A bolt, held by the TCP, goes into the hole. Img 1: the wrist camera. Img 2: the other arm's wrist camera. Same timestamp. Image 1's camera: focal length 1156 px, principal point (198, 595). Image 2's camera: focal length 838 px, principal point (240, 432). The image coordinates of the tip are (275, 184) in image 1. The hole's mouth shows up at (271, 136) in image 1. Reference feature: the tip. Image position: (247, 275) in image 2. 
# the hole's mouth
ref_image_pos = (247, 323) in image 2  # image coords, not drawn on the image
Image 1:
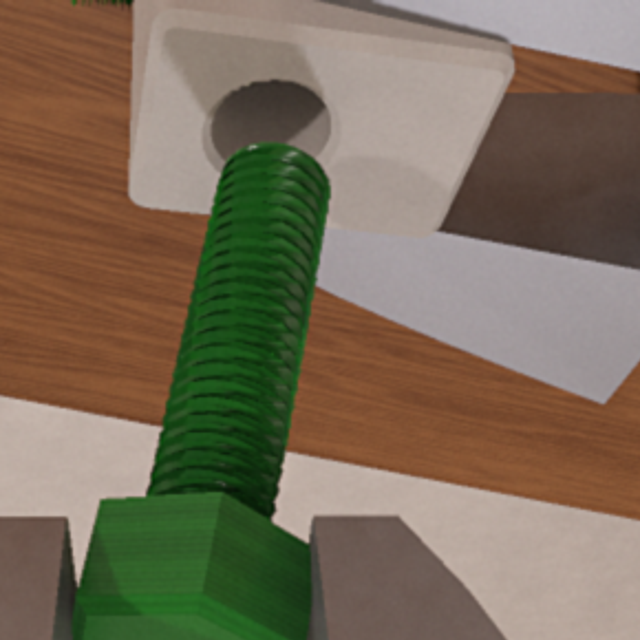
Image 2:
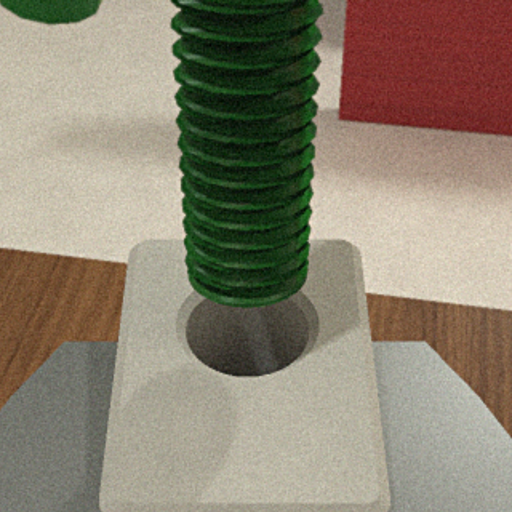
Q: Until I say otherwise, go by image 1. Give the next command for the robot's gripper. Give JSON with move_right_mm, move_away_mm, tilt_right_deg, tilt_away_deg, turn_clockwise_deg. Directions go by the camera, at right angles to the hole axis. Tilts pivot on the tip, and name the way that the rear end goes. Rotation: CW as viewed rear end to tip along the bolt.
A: {"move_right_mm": -0.2, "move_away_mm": -0.1, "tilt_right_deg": 10, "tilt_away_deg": 2, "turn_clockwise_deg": 0}
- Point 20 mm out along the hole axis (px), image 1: (277, 284)
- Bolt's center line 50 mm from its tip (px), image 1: (189, 609)
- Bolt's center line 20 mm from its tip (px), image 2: (246, 61)
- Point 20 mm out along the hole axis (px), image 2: (248, 156)
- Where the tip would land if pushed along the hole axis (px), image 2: (247, 324)
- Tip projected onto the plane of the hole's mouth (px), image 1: (272, 137)
